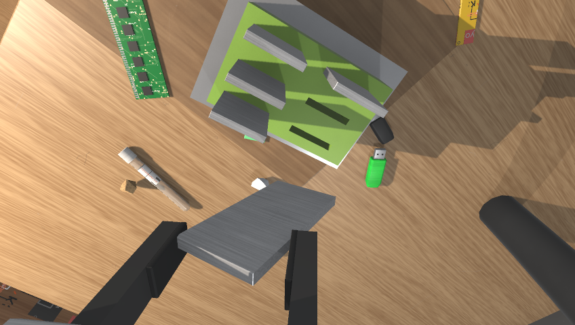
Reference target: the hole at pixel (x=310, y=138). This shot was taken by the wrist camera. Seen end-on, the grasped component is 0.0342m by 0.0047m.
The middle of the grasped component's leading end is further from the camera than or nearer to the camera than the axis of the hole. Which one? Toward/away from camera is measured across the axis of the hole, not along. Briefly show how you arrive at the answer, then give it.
Tip at (305, 191), hole at (310, 138)
Gap along the axis ≈ 69.6 mm
Pushed straight in, it lands at (298, 137)
Its miss has a component of 2.6 px nearer to the camera
Scale that way ≈ 1.23 px/mm
Offset = 2.6 / 1.23 = 2.1 mm
Answer: Nearer
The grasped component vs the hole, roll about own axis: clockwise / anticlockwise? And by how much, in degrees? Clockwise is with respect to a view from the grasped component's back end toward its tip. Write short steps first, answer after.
Across its tip, its midline runs from (277, 184) to (335, 200)
Matched to the hole, that would run from (281, 171) to (329, 213)
So it's rolled about 28° anticlockwise
Answer: Anticlockwise, 28 degrees
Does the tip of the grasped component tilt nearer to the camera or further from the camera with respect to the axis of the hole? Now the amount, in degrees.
Further, 19 degrees
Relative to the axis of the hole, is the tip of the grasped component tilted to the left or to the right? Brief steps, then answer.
Tip at (305, 191)
50 mm back along its center line: (246, 234)
If it were straight, that would be at (314, 268)
The difference has a component of 62.0 px to the left
At about 2.62 px/mm, that's 62.0 / 2.62 = 23.7 mm
Its back end leans asin(23.7 / 50) = 28° that way, so its tip points to the right
Answer: Right
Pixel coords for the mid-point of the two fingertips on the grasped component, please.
(239, 238)
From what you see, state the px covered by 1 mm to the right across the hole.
1.4
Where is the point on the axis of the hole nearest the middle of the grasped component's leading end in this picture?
(322, 192)
